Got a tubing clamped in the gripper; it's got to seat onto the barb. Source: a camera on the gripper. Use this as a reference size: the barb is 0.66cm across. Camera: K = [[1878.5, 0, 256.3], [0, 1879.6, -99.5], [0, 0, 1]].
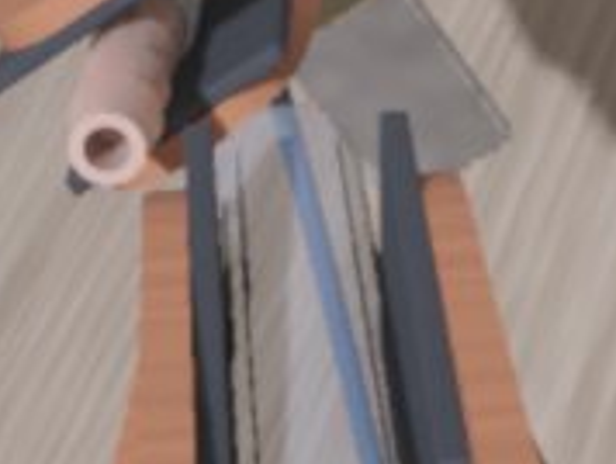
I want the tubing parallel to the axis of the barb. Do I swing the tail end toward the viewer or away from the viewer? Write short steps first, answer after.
If it were straight, the tubing would be seen about 24° from end-on
It's seen about 33° from end-on
Its tail end leans 33 - 24 = 9° away from the viewer, so its leading end points toward the viewer
Final answer: Toward
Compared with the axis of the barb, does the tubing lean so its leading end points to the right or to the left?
Left
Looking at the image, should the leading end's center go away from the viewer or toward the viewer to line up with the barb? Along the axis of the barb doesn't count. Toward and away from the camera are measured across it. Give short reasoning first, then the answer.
Leading end at (288, 164), barb at (106, 149)
Gap along the axis ≈ 3.3 mm
Pushed straight on, it lands at (289, 143)
Its miss has a component of 35.1 px toward the viewer
Scale that way ≈ 13.94 px/mm
Offset = 35.1 / 13.94 = 2.5 mm
Final answer: Away
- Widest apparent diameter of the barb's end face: 77 px
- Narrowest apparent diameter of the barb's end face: 71 px
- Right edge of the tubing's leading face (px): (359, 171)
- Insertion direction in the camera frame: [0.04, -0.28, 0.96]
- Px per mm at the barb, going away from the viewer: 13.9
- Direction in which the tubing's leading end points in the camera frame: [-0.05, -0.43, 0.90]
